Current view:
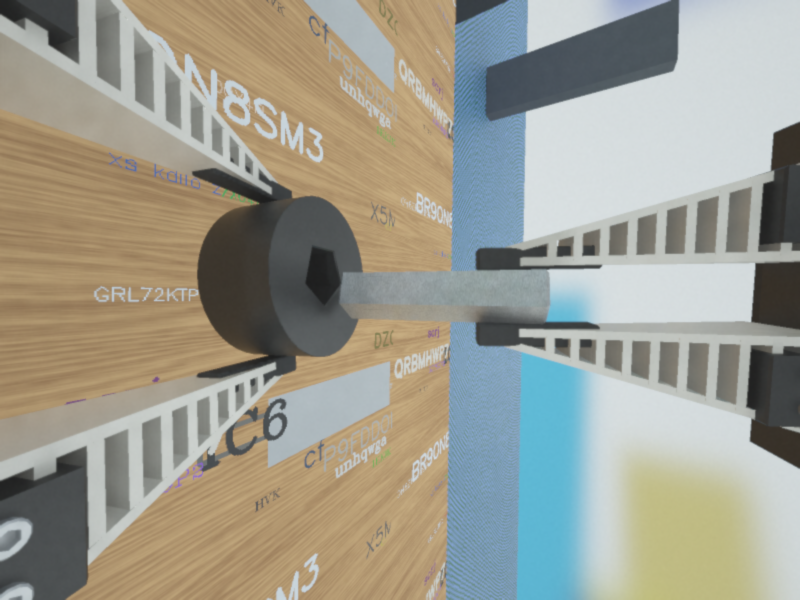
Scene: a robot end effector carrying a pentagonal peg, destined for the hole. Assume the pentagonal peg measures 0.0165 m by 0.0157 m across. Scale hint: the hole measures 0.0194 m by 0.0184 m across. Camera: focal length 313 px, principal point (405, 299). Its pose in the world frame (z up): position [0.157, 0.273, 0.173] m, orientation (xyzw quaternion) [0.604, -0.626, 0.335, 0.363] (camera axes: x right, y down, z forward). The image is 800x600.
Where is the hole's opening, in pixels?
(324, 274)
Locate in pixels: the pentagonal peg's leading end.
(348, 293)
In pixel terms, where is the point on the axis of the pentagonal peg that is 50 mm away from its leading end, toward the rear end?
(500, 294)
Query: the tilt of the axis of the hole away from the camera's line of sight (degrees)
56°
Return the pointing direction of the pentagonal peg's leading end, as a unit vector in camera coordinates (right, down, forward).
[-0.95, -0.01, 0.30]
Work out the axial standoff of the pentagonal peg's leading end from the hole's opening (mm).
4.5 mm
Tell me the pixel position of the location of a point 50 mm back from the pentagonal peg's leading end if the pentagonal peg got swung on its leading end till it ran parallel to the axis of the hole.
(500, 287)
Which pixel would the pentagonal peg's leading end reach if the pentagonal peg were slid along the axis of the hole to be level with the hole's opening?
(337, 293)
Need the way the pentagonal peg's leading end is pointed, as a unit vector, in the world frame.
[0.00, 0.23, -0.97]
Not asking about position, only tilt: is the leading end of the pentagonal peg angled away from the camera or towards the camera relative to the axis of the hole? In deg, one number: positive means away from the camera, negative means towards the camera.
-2
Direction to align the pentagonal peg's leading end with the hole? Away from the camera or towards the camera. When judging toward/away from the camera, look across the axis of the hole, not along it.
towards
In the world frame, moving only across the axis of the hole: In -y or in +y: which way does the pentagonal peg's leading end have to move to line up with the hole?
+y
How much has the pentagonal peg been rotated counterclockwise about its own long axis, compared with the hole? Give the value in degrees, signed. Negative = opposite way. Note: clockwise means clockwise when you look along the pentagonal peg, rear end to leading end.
+4
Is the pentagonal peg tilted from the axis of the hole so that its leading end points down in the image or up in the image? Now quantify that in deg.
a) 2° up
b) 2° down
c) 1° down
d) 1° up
a
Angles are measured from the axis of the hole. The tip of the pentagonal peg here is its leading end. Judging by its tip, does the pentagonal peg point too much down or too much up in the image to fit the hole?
up
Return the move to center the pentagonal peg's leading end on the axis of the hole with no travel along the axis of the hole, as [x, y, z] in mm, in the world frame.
[6.4, 6.9, 1.1]
